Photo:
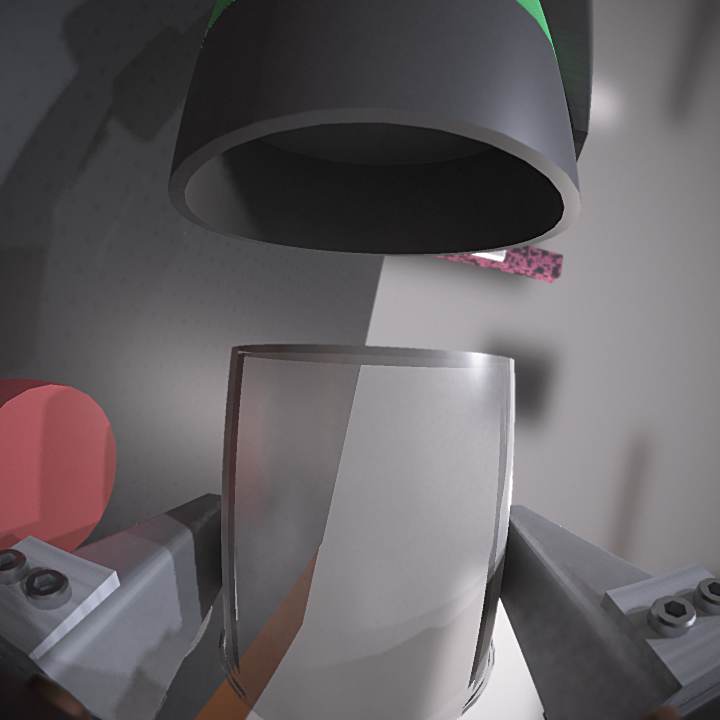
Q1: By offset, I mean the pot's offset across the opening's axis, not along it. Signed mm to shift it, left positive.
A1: 0.7 mm
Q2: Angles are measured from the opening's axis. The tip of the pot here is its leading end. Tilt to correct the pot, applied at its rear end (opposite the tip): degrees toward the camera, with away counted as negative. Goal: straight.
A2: -7°
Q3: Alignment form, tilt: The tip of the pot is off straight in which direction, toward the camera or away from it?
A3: The tip is off straight by 7° away from the camera.
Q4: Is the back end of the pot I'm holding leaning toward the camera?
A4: Yes.
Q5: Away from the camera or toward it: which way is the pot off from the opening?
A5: away
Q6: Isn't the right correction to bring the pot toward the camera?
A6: Yes
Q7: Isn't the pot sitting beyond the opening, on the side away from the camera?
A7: Yes
